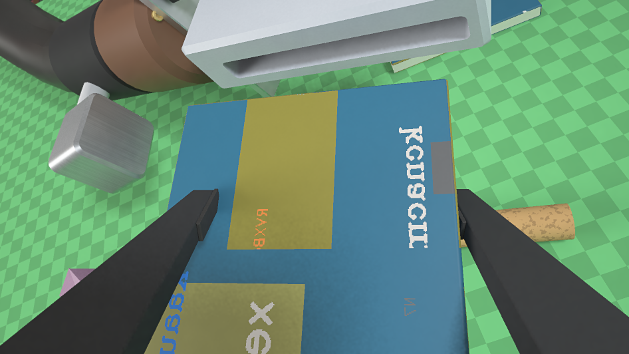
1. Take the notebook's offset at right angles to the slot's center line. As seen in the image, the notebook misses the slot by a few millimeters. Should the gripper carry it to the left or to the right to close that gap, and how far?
To the right, 3.7 mm
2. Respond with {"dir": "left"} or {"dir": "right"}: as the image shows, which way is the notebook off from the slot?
{"dir": "left"}
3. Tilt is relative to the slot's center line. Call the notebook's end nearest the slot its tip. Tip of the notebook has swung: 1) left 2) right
1
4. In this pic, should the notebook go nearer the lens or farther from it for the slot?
Nearer
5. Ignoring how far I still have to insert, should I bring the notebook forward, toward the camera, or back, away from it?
I should bring it forward.
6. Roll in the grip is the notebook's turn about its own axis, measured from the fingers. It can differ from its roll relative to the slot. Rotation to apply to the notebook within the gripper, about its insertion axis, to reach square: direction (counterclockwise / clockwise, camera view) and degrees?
clockwise, 15°
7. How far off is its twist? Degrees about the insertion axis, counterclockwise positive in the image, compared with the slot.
-11
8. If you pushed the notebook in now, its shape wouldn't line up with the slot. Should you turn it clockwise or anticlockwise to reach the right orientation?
Turn it anticlockwise.
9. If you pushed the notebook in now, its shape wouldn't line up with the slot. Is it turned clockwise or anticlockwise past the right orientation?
It's turned clockwise past it.
